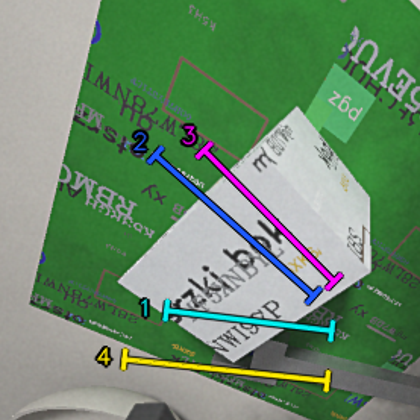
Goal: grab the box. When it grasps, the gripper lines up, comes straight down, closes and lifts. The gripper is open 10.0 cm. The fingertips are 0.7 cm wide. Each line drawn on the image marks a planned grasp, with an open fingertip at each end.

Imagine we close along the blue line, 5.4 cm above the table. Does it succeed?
Yes.
